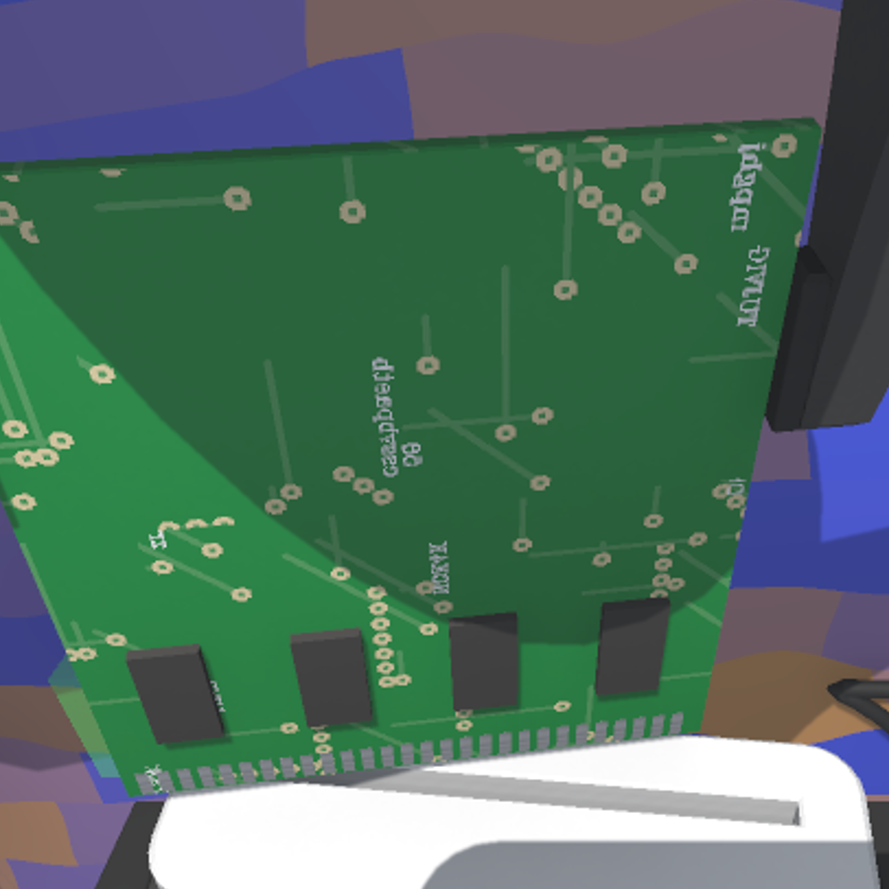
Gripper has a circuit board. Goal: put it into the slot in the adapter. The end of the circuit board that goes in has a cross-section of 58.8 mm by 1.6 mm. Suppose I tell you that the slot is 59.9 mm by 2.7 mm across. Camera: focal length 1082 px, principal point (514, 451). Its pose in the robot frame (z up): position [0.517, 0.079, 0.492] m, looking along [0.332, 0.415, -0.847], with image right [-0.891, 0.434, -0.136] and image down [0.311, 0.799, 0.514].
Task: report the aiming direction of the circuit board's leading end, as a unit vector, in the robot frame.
[0.46, 0.87, -0.18]

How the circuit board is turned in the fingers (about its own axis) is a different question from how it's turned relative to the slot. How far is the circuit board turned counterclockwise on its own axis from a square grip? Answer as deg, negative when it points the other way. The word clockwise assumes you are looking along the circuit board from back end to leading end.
0.0

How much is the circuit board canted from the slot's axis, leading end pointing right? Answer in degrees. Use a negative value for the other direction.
-1.0

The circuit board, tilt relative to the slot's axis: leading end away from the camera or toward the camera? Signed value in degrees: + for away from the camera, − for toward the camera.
1.3

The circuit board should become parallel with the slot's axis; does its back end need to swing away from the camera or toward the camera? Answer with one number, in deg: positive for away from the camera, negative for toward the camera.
1.3

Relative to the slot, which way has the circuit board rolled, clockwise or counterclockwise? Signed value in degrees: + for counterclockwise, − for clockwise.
13.7

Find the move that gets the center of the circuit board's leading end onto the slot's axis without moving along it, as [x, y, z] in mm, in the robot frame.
[-7.8, 4.0, 1.0]

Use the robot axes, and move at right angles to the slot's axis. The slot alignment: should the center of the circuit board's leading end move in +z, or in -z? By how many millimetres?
+z, 1.0 mm

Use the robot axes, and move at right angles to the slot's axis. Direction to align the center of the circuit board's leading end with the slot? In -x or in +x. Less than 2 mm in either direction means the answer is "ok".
-x

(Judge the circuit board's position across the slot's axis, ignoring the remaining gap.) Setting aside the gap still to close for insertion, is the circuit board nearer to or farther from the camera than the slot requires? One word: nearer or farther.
farther
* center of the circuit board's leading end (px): (421, 757)
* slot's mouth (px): (504, 786)
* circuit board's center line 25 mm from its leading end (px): (406, 599)
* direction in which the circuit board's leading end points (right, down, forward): [0.00, 0.75, 0.66]
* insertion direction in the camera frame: [0.02, 0.76, 0.65]
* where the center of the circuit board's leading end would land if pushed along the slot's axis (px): (423, 768)
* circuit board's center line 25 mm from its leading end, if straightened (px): (401, 594)
